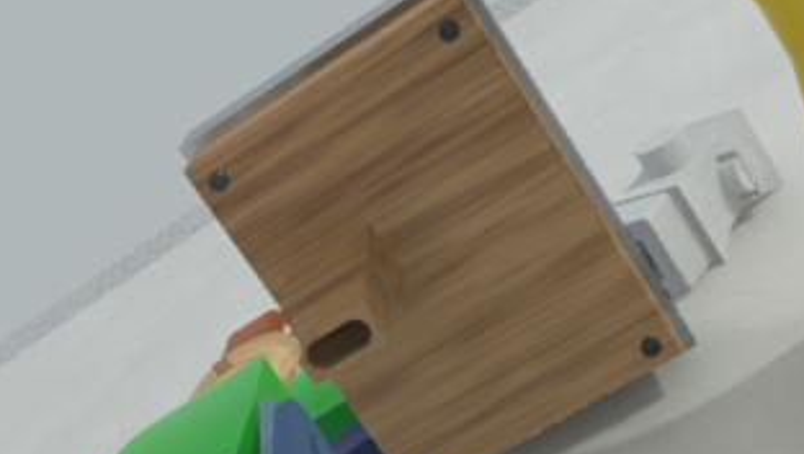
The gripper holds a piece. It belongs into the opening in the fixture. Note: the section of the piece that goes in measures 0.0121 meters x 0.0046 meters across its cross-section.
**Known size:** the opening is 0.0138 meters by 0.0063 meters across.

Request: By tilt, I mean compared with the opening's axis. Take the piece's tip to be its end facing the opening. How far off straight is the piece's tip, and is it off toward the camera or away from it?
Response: 7°, away from the camera
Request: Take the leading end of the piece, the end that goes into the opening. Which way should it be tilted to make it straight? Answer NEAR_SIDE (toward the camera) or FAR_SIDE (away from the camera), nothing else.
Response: NEAR_SIDE
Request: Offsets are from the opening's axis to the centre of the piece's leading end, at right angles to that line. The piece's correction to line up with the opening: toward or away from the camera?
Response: Away
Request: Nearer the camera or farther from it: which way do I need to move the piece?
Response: Farther from it.
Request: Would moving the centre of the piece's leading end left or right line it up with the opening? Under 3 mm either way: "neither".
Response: Right
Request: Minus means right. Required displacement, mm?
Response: -15.5 mm
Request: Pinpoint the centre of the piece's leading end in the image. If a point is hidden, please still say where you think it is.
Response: (257, 328)
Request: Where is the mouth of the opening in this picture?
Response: (338, 344)
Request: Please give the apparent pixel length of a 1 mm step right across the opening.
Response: 5.3
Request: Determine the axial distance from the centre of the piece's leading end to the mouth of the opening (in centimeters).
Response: 0.09 cm
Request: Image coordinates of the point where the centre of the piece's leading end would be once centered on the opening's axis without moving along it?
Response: (338, 346)
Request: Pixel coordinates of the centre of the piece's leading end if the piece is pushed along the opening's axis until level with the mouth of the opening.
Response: (258, 326)
